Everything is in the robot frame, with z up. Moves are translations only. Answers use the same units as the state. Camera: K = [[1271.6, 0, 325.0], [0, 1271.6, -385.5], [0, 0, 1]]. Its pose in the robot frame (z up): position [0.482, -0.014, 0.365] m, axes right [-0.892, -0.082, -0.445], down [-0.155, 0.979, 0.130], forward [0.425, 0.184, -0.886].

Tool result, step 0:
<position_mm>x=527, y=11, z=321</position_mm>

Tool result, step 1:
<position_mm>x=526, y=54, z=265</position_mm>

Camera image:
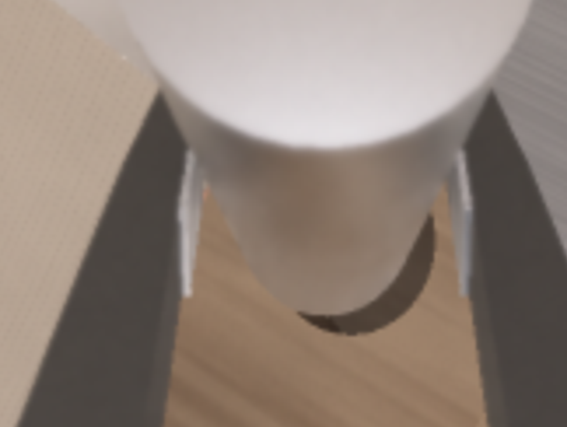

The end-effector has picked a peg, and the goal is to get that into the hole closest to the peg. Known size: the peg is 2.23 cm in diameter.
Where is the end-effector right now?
x=526, y=54, z=265
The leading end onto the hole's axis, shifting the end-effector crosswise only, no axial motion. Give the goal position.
x=526, y=54, z=265
